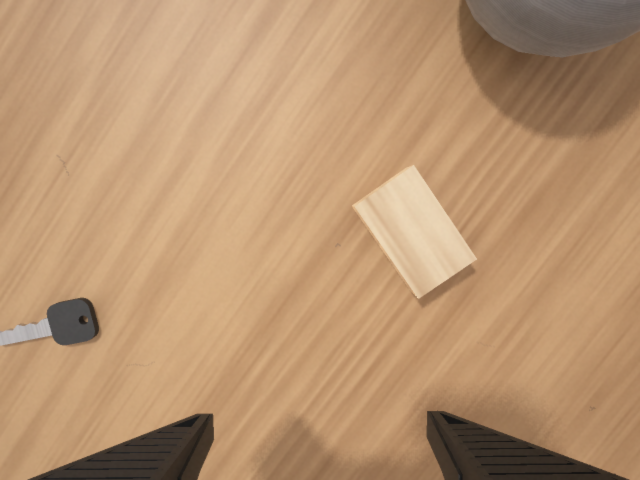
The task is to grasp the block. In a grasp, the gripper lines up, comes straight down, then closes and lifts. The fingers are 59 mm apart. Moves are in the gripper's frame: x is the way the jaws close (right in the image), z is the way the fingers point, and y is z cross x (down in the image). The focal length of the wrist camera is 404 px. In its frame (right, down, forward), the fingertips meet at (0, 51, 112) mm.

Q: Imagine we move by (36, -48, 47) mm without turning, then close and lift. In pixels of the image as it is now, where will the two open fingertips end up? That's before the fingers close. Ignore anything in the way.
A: (335, 237) and (490, 235)

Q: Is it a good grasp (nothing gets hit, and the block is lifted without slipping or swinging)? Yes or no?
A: No
